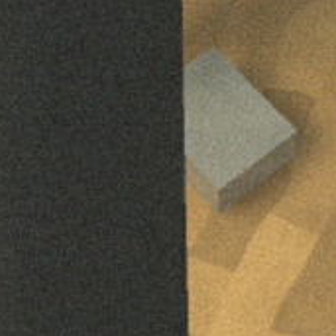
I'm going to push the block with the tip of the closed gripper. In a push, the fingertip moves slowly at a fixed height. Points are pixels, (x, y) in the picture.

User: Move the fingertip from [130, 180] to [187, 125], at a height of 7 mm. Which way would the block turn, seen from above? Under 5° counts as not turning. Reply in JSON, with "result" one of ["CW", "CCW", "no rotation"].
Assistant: {"result": "CW"}
